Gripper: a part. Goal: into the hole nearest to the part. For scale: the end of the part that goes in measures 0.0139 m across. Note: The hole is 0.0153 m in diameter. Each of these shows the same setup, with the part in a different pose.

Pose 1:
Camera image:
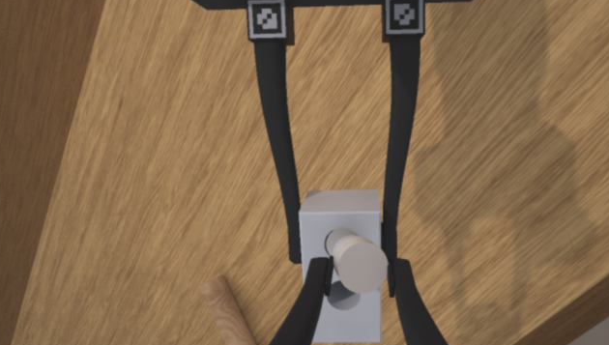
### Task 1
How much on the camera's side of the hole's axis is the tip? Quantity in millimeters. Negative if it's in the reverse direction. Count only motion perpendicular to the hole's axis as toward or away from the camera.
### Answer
+2
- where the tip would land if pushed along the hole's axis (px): (342, 241)
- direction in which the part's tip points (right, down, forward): [-0.18, -0.02, 0.98]

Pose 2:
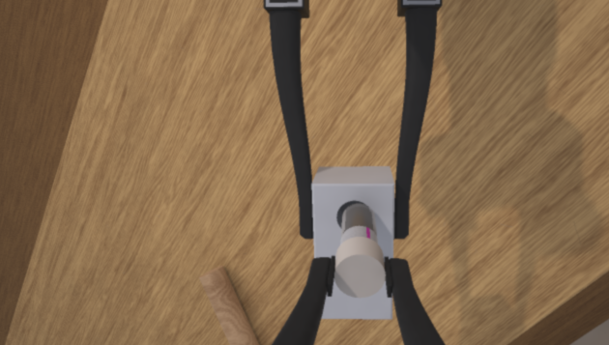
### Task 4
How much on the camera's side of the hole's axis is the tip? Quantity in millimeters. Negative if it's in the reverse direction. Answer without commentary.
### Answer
+1
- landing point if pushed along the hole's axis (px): (358, 215)
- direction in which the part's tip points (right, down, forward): [0.01, -0.35, 0.94]

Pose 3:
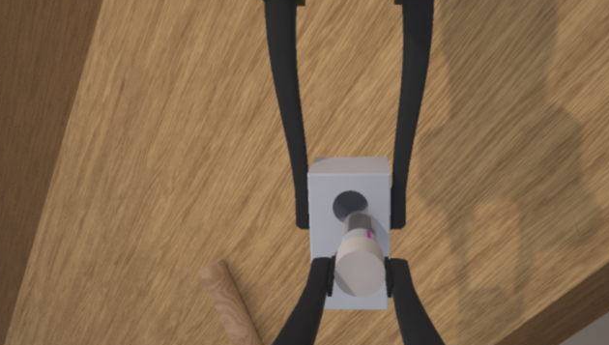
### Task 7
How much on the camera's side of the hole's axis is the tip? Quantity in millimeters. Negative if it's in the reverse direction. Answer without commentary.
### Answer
-7
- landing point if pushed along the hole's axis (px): (360, 223)
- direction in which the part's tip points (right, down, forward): [0.03, -0.25, 0.97]
